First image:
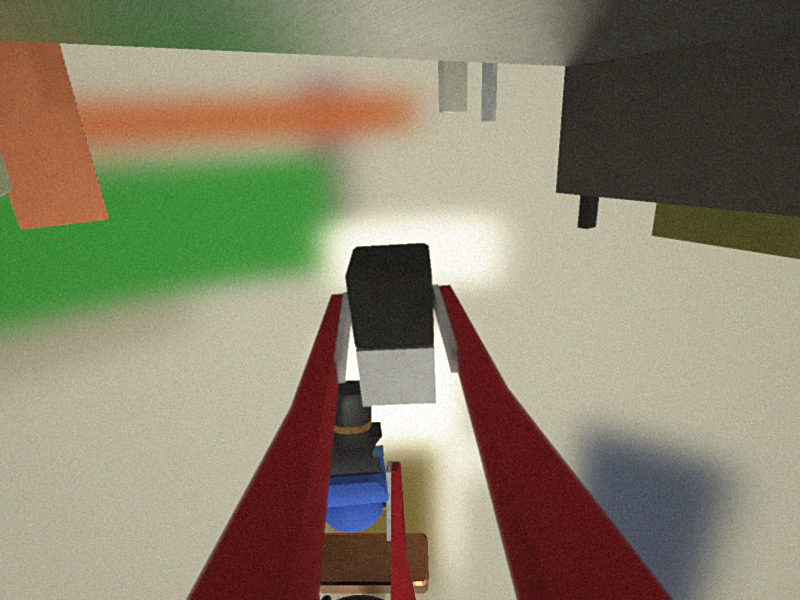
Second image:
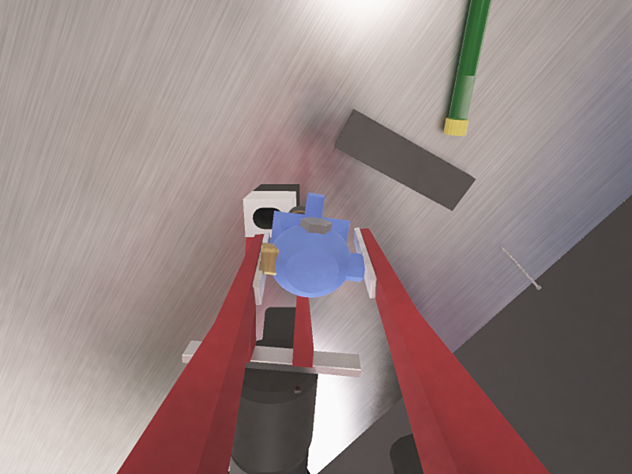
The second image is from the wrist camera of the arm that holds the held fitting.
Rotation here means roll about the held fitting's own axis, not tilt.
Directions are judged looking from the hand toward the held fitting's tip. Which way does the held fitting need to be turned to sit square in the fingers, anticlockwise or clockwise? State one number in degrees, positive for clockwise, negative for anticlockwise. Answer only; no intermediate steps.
-11
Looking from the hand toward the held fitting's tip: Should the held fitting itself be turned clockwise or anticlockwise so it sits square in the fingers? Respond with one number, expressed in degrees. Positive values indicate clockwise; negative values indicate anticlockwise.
-11
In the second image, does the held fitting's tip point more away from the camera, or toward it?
Away
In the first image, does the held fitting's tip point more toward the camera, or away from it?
Toward
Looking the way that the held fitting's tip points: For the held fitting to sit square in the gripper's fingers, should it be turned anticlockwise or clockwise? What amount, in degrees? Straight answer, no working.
11° anticlockwise
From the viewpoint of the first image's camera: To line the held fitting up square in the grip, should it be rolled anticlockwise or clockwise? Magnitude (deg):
11° clockwise
